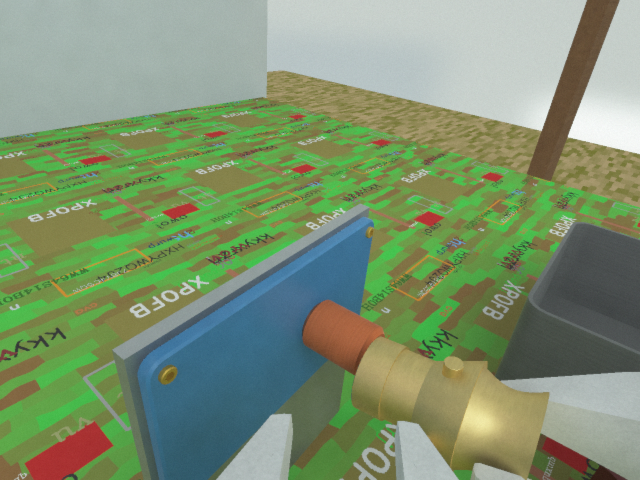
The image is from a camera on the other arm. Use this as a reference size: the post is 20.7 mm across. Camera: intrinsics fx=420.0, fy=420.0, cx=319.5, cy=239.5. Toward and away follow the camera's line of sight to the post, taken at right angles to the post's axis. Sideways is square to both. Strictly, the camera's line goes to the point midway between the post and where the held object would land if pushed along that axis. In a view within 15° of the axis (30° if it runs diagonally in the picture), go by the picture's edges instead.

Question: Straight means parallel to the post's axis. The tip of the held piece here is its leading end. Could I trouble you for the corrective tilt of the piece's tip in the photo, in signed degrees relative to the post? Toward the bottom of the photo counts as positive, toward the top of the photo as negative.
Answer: -6°
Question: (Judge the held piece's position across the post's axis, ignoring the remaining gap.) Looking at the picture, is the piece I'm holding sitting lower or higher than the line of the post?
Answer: lower
